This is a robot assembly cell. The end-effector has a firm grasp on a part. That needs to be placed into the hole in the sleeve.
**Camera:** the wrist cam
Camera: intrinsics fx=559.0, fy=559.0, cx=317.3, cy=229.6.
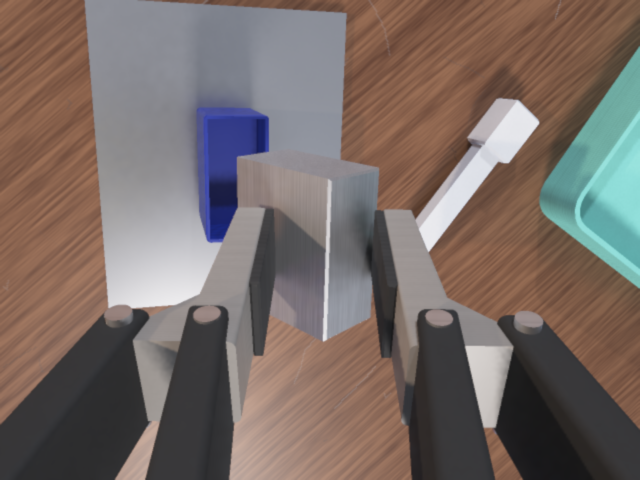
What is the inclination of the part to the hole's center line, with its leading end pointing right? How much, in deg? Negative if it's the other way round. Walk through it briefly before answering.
Leading end at [262, 224]
30 mm back along its center line: [341, 251]
If it were straight, that would be at [285, 257]
The difference has a component of 61.2 px right
At about 4.0 px/mm, that's 61.2 / 4.0 = 15.3 mm
Its tail end leans asin(15.3 / 30) = 31° that way, so its leading end points left
So: -31
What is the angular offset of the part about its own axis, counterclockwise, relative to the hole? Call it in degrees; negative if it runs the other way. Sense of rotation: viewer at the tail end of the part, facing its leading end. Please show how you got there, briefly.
Across its leading end, its midline runs from [262, 154] to [263, 288]
Matched to the hole, that would run from [263, 154] to [261, 288]
So it's rolled about 2° counterclockwise
So: +2
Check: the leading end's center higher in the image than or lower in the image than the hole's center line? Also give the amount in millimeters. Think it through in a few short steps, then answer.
Leading end at [262, 224], hole at [237, 180]
Gap along the axis ≈ 42.3 mm
Pushed straight in, it lands at [241, 192]
Its miss has a component of 12.4 px down in the image
Scale that way ≈ 2.78 px/mm
Offset = 12.4 / 2.78 = 4.5 mm
So: Lower, 4.5 mm
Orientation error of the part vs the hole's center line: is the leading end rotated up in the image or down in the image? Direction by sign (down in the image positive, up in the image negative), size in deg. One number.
-2
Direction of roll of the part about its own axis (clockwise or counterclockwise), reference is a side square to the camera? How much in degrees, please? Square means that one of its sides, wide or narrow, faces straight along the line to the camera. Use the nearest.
Counterclockwise, 26°
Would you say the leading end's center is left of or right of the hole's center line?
Right
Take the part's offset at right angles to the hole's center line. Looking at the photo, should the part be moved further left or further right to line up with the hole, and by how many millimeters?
Further left, 1.3 mm
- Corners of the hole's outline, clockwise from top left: [207, 118], [265, 119], [265, 236], [210, 239]
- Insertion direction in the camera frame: [-0.27, -0.27, 0.92]
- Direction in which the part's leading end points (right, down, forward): [-0.72, -0.24, 0.65]
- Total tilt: 31°
